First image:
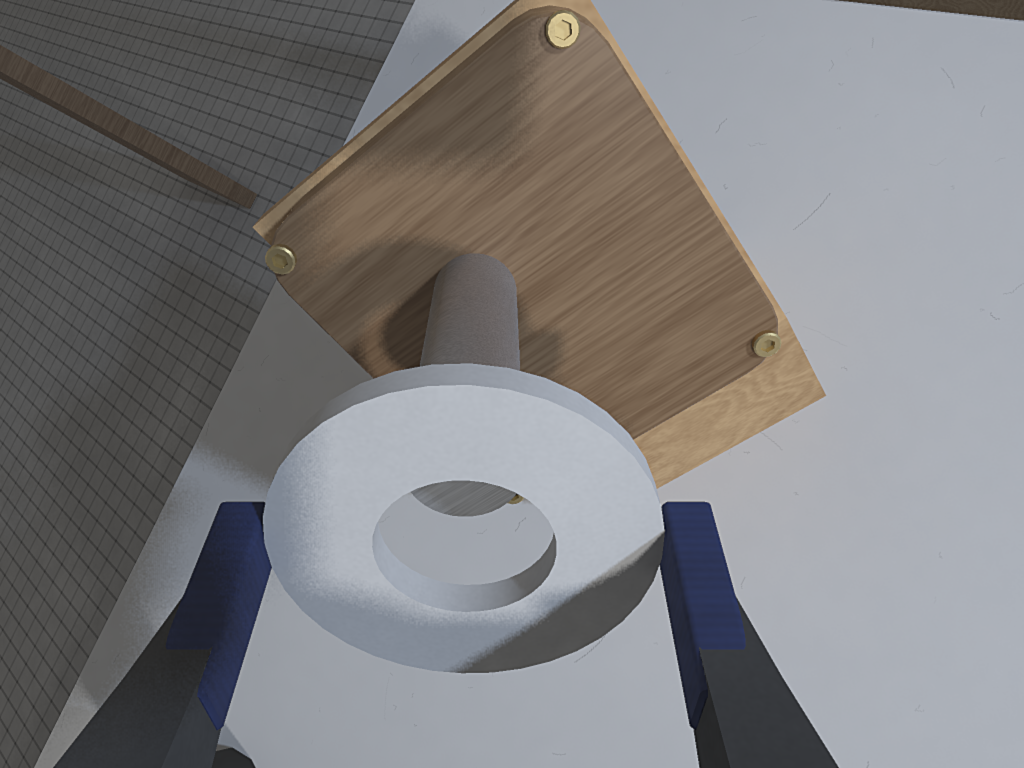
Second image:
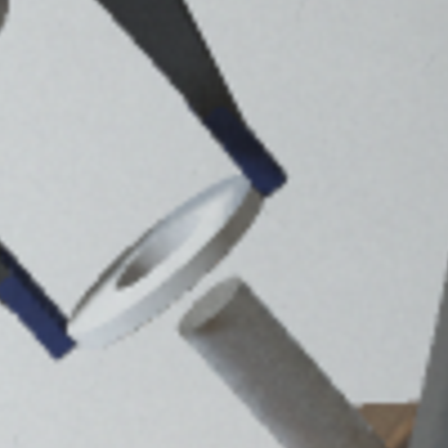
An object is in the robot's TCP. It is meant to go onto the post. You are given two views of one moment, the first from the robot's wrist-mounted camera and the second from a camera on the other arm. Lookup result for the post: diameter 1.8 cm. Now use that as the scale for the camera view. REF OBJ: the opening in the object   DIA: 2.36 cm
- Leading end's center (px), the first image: (466, 524)
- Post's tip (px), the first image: (463, 470)
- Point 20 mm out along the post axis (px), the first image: (456, 572)
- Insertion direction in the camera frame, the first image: [-0.01, -0.53, 0.85]
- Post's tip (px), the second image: (208, 304)
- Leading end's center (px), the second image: (171, 268)
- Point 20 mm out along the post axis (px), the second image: (147, 236)
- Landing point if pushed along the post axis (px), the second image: (205, 306)
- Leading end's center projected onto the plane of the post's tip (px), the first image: (469, 471)

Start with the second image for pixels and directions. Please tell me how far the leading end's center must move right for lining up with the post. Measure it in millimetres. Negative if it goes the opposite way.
1

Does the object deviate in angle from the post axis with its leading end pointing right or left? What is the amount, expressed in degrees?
1° left

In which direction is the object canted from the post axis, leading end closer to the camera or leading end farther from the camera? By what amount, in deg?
1° closer
